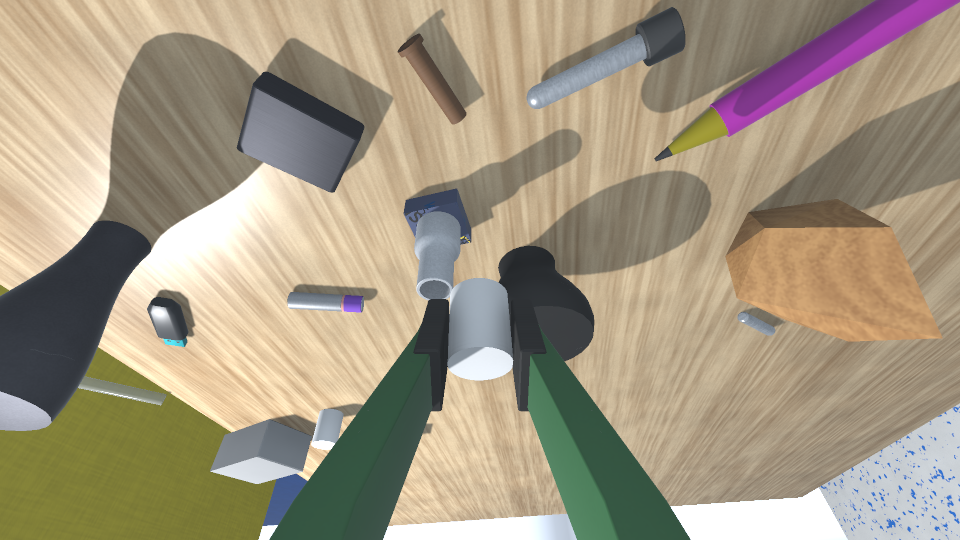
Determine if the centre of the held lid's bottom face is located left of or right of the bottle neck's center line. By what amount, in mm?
Right, 17.9 mm
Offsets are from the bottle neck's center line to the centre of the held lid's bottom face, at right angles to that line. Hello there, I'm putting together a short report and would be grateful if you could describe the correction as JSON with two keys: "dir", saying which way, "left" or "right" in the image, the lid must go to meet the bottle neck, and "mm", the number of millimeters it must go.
{"dir": "left", "mm": 17.9}
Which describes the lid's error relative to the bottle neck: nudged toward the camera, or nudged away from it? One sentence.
It's nudged toward the camera.
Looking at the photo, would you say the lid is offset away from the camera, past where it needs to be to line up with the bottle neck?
No
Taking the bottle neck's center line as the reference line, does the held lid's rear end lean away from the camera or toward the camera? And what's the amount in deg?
Away, 0.5 degrees
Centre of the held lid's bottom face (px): (478, 296)
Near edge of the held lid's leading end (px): (480, 277)
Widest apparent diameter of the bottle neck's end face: 37 px
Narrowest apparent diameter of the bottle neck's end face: 24 px
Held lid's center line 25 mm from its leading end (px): (480, 353)
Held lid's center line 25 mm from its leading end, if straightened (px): (480, 353)
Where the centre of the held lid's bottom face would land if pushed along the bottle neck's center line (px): (477, 268)
